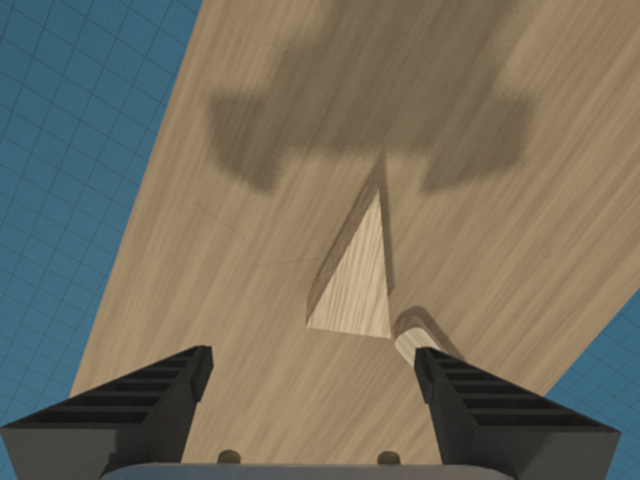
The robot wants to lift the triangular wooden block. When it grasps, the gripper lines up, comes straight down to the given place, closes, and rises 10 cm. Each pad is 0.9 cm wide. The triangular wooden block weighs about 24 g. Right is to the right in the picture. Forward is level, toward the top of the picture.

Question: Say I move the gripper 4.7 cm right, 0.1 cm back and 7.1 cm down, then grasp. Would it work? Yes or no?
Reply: No
